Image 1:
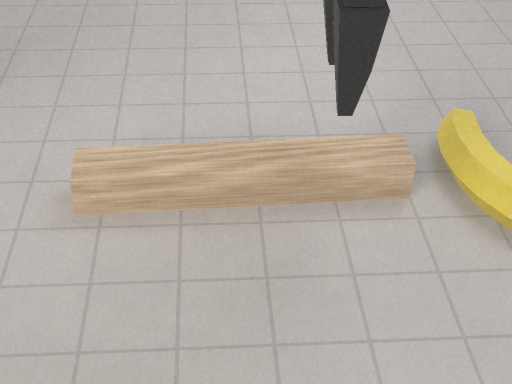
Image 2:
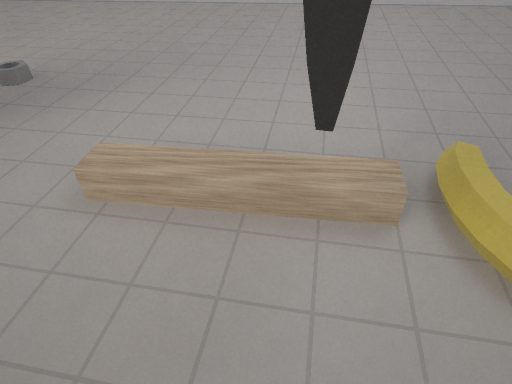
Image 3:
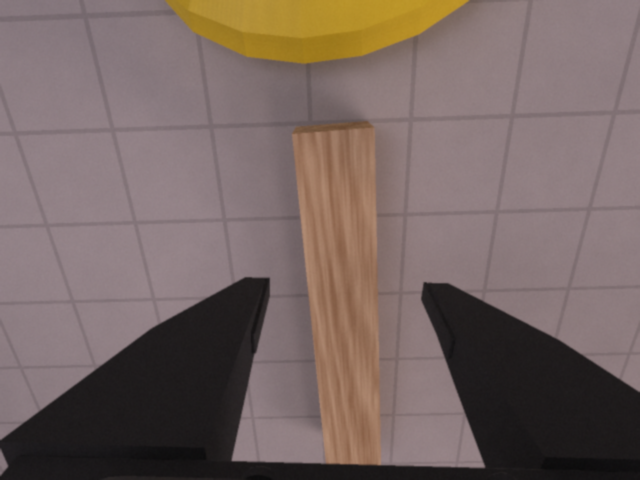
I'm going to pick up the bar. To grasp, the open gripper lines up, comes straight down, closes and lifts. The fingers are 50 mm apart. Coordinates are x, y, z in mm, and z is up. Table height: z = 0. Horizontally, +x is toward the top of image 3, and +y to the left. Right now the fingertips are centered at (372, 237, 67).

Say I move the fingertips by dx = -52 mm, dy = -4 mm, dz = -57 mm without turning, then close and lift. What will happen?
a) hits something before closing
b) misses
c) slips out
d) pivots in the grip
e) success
e

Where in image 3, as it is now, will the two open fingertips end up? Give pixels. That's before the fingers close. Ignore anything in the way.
(296, 317) and (392, 320)

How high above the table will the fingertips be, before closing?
10 mm
